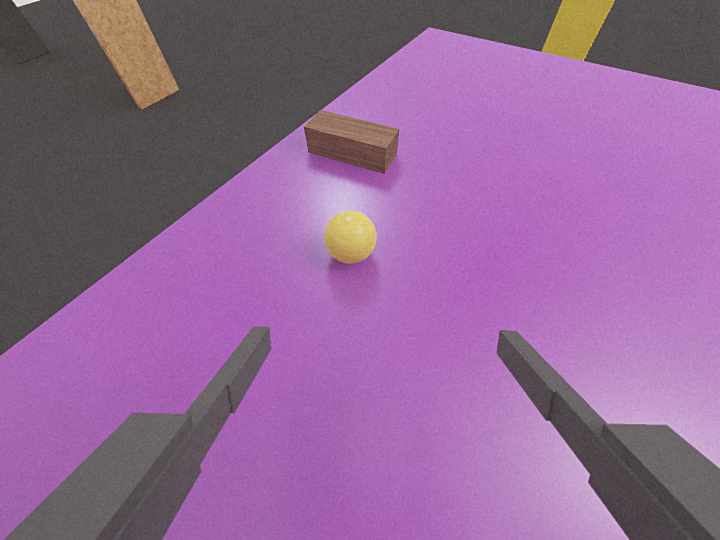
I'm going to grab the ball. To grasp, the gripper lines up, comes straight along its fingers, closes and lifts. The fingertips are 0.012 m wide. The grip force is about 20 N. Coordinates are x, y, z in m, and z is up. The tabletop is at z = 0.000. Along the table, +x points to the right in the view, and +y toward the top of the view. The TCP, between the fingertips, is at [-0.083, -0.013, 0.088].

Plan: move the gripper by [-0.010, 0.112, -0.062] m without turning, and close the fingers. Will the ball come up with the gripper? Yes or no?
Yes
